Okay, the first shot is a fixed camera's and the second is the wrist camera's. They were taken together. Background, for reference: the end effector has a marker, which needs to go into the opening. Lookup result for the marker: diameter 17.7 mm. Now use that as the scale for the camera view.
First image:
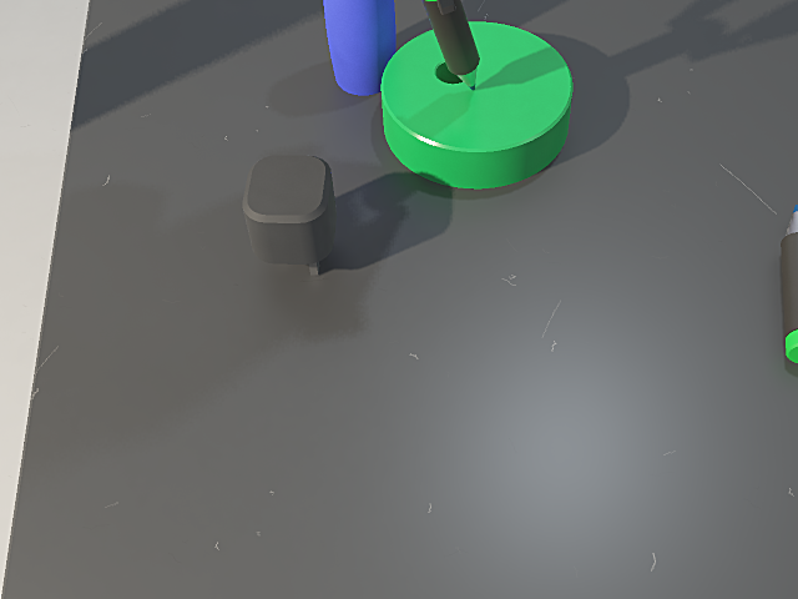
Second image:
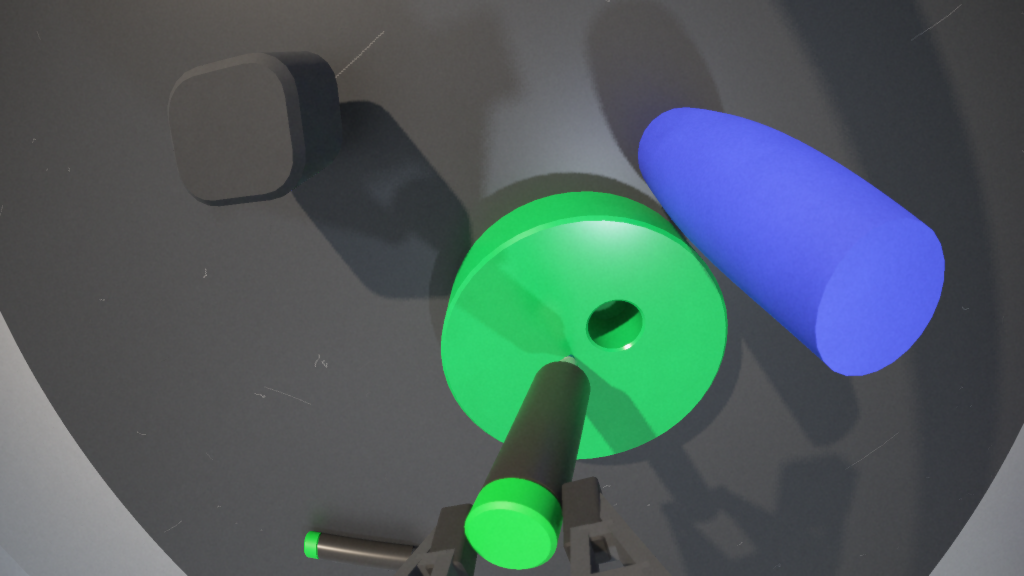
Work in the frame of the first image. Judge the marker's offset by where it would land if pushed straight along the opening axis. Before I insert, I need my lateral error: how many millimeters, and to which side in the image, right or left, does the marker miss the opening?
11.1 mm, right
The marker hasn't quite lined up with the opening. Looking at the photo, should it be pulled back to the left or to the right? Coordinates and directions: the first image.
It should be pulled back to the left.
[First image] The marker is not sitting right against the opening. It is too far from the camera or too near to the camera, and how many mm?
Too near to the camera, by 15.3 mm.
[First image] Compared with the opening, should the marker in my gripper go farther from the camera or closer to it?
It should go farther from the camera.
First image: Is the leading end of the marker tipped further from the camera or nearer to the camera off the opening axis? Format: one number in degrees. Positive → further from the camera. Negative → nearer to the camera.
13
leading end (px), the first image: [473, 89]
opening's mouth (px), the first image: [453, 71]
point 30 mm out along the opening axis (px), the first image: [453, 27]
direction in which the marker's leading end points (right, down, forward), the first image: [0.27, 0.40, 0.88]
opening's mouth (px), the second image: [615, 326]
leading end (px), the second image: [571, 356]
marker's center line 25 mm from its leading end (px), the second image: [561, 387]
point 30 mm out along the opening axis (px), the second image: [633, 379]
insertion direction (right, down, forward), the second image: [0.00, -0.45, 0.89]
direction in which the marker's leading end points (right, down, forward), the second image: [0.23, -0.24, 0.94]
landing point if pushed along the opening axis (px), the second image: [571, 356]
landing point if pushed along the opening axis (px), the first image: [473, 89]
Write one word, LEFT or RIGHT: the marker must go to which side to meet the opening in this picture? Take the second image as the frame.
RIGHT
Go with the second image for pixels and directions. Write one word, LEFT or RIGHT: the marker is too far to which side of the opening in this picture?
LEFT
